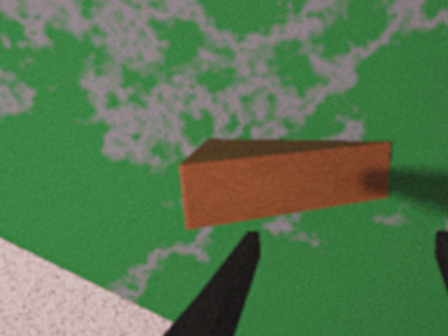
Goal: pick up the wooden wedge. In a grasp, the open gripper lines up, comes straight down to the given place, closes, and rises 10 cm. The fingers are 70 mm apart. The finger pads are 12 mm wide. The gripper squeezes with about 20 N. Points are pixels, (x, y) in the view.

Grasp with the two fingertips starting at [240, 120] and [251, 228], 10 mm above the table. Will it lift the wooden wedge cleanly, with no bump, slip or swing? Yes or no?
Yes
